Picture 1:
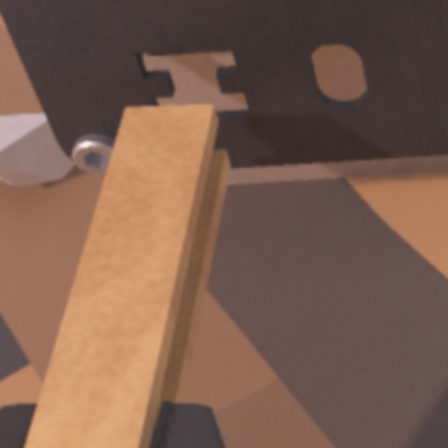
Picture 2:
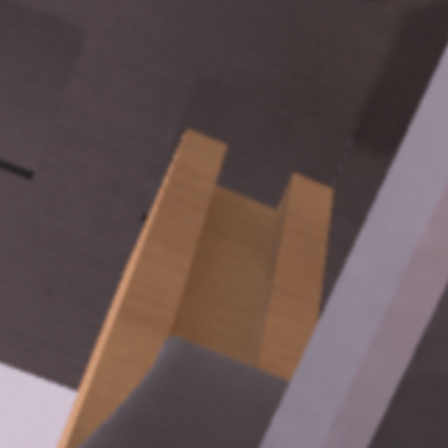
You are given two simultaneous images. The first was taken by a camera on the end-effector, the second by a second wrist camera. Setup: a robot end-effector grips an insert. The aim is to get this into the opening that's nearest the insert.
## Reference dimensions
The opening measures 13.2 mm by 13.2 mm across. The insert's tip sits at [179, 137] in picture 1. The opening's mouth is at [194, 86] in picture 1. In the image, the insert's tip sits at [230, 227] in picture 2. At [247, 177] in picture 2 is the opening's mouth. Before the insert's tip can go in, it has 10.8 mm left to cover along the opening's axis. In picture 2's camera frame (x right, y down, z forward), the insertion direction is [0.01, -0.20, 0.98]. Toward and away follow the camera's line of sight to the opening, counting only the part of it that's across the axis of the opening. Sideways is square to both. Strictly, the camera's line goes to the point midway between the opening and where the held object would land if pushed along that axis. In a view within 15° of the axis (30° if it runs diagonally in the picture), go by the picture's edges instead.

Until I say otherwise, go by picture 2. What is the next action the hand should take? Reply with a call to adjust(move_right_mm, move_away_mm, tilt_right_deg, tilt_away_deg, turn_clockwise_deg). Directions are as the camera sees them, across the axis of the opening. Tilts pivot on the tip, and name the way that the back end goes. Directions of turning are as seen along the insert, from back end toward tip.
adjust(0.3, -0.2, 0, 0, -2)
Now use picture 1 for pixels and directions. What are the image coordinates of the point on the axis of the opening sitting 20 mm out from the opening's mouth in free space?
[170, 187]
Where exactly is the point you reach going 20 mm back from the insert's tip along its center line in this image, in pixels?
[152, 248]
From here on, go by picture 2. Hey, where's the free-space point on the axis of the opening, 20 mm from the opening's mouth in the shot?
[222, 273]
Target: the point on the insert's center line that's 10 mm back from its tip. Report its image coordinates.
[216, 279]
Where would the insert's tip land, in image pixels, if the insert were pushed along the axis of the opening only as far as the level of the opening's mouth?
[242, 178]
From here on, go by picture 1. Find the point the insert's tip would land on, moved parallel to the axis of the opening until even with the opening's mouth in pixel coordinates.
[192, 85]
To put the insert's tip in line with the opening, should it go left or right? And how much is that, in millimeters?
0 mm
